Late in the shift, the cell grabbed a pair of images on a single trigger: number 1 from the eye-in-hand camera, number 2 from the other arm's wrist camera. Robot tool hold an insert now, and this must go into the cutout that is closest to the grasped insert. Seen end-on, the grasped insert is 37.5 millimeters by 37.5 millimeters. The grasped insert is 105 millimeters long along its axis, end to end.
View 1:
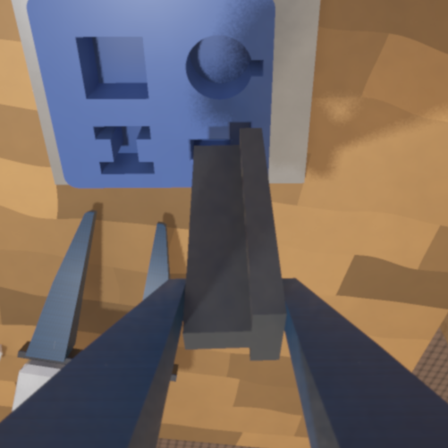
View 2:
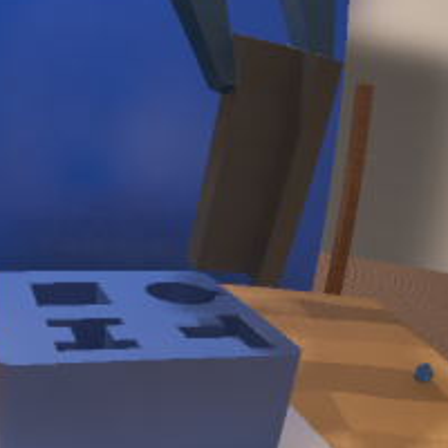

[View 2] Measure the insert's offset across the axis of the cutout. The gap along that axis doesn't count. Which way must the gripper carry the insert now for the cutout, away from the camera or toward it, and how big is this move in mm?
Toward the camera, 13.8 mm.
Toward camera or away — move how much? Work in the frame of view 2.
13.8 mm toward the camera.
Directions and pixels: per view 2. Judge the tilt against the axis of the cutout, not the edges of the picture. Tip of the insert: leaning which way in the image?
Left
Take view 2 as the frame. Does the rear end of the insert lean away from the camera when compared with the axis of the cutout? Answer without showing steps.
No
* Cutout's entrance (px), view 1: (220, 150)
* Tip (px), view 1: (227, 154)
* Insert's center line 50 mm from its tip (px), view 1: (229, 224)
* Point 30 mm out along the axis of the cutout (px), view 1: (219, 175)
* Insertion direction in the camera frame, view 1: [-0.01, -0.46, 0.89]
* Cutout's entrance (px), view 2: (220, 330)
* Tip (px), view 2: (226, 265)
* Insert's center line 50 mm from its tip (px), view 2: (252, 165)
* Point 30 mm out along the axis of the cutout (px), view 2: (230, 268)
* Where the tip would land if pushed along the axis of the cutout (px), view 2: (218, 320)
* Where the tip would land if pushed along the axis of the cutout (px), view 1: (227, 132)
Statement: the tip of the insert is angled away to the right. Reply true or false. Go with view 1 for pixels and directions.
false
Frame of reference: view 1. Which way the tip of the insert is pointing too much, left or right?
It points too much to the left.
